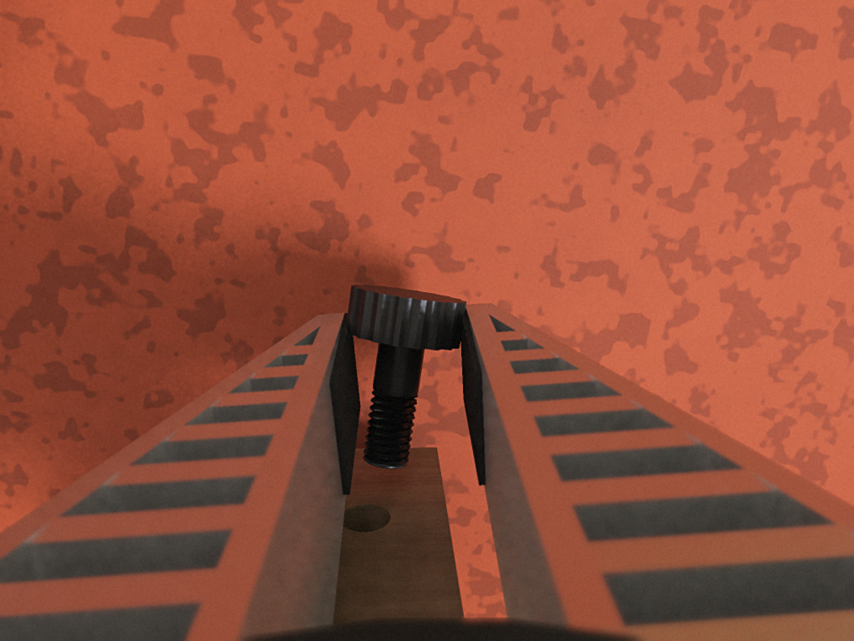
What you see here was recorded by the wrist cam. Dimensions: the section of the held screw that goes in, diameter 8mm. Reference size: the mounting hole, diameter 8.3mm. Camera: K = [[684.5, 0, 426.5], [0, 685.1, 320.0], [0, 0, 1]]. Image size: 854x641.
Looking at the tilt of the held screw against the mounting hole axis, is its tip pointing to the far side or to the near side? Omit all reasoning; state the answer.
Near side
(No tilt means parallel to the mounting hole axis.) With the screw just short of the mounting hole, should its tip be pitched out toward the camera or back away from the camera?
Back away from the camera
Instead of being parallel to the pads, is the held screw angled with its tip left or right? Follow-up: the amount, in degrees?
12.1° left
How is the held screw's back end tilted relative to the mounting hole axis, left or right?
Right
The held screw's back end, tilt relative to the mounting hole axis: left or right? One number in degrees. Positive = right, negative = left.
+8.3
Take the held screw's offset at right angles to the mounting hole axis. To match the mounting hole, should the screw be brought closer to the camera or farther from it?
Closer
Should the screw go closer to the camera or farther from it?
Closer
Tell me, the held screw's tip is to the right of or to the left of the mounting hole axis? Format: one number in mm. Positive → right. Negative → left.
+3.4
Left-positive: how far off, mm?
-3.4 mm
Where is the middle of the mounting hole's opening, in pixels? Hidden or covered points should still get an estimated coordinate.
(365, 517)
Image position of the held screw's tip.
(385, 461)
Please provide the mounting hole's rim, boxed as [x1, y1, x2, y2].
[339, 504, 390, 532]
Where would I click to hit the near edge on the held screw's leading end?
(386, 469)
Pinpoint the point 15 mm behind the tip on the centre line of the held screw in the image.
(397, 375)
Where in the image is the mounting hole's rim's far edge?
(365, 504)
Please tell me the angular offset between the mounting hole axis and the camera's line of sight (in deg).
58.1
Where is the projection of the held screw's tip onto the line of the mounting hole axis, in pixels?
(364, 480)
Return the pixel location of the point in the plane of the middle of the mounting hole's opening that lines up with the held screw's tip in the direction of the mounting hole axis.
(385, 497)
